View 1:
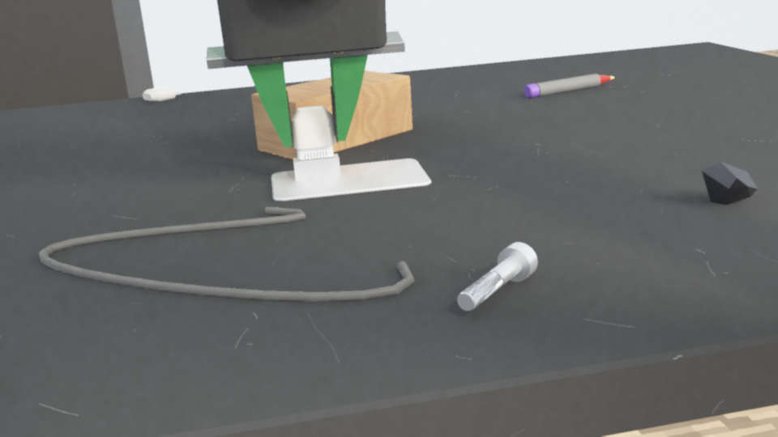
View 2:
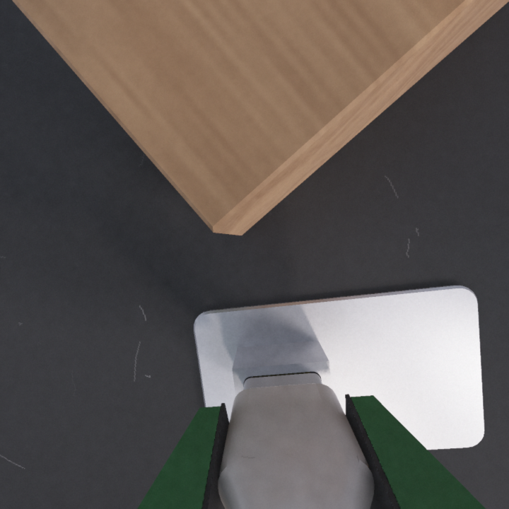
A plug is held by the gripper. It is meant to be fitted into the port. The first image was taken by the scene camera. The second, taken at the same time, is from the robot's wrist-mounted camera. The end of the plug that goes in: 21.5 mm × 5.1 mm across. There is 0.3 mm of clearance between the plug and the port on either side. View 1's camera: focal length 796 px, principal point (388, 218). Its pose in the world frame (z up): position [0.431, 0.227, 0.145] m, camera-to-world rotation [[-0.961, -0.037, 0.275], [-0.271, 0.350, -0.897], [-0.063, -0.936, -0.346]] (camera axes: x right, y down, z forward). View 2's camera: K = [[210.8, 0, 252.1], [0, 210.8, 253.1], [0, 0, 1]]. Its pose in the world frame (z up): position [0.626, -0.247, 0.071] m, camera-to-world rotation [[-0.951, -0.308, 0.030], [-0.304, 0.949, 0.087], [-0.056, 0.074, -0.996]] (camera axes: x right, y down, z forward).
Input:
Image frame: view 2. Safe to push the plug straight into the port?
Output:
Yes. It's lined up and straight, so slide it straight in.
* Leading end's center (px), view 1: (315, 157)
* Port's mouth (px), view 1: (315, 158)
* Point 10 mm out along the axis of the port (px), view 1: (314, 142)
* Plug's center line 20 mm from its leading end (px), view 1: (312, 125)
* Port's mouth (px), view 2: (282, 383)
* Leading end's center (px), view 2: (282, 383)
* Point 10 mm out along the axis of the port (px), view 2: (285, 412)
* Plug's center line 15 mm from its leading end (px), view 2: (287, 432)
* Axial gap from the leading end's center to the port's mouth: 0 mm
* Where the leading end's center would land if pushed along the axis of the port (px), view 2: (282, 383)
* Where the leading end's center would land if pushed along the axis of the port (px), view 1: (315, 158)
